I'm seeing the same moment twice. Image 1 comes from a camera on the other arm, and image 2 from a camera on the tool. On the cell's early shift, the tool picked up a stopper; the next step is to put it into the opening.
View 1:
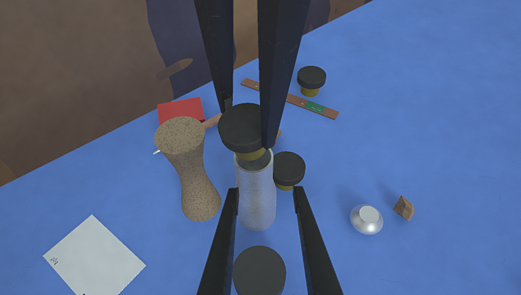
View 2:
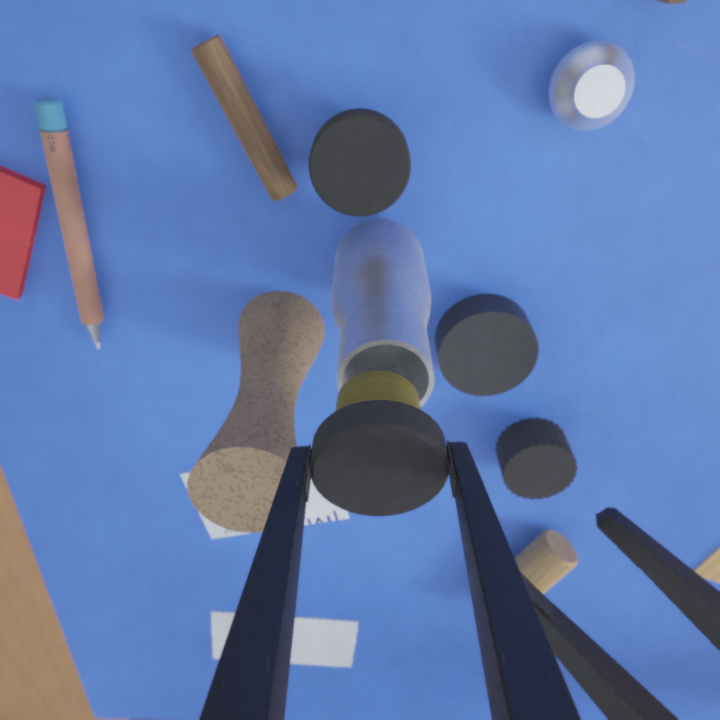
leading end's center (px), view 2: (377,402)

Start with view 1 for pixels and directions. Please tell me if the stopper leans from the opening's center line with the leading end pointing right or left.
right

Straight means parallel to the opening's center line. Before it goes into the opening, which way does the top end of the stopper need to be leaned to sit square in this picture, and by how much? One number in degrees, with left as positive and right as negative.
-5°
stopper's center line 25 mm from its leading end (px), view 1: (245,126)
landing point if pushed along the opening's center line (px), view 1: (250,154)
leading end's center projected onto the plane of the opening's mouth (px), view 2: (377,383)
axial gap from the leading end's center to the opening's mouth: 10.3 mm
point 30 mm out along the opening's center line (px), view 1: (252,130)

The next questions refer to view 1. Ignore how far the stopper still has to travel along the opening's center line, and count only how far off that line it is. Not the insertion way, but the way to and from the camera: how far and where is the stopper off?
1.7 mm too far from the camera
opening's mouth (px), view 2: (385,381)
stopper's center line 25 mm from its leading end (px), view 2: (379,463)
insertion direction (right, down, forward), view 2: [0.00, -0.54, 0.84]
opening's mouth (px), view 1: (253,156)

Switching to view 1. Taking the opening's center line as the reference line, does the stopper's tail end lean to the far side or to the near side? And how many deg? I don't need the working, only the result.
near side, 4°

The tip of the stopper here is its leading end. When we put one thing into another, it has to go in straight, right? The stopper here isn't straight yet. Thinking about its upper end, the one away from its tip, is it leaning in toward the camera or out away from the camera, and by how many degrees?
In toward the camera, 4 degrees.
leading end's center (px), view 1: (250,146)
